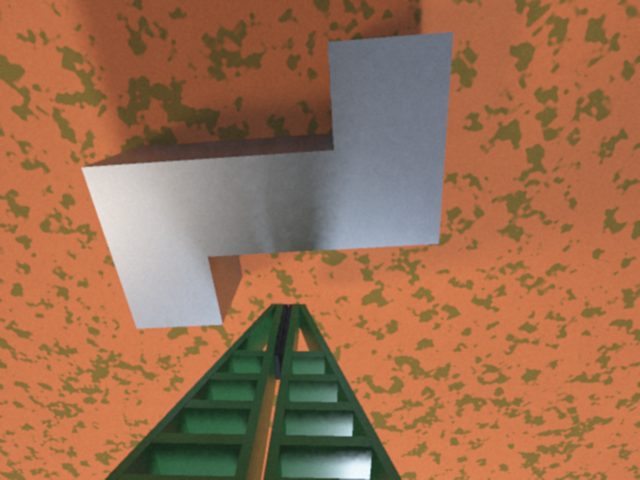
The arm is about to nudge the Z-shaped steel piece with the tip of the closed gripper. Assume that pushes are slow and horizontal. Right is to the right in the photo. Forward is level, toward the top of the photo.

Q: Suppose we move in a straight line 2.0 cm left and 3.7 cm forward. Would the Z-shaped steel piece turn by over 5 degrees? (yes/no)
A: yes
